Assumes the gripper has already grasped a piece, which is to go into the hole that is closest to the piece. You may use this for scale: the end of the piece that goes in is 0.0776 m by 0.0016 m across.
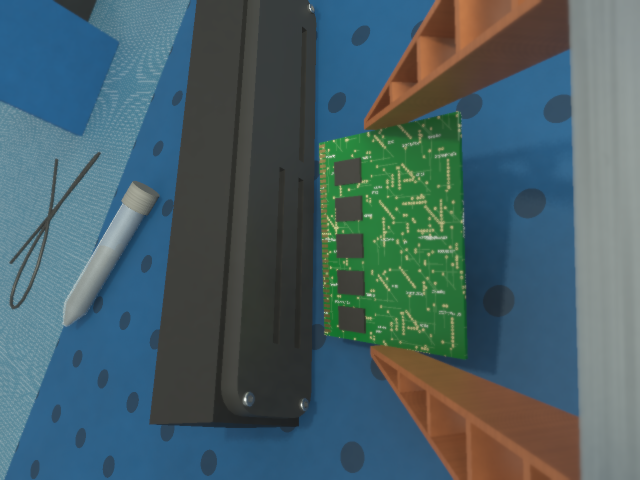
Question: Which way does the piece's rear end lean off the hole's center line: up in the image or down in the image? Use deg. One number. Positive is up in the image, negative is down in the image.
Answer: -9
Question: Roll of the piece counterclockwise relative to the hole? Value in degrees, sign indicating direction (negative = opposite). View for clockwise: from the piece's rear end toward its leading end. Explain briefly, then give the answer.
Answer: Across its leading end, its midline runs from [320, 147] to [325, 330]
Matched to the hole, that would run from [339, 153] to [304, 330]
So it's rolled about 17° counterclockwise
Answer: 17
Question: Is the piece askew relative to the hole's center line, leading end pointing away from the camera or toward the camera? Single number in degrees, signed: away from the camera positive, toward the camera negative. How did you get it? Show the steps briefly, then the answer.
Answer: If it were straight, the piece would be seen about 55° from end-on
It's seen about 41° from end-on
Its rear end leans 55 - 41 = 14° toward the camera, so its leading end points away from the camera
Answer: 14
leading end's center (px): [322, 239]
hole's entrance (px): [279, 250]
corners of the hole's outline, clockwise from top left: [279, 166], [285, 169], [279, 344], [272, 343]
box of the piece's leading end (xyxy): [318, 147, 327, 330]
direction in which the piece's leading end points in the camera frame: [-0.66, 0.01, 0.75]
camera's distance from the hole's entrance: 23.7 cm
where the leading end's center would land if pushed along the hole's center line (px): [279, 250]
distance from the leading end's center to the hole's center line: 0.1 mm
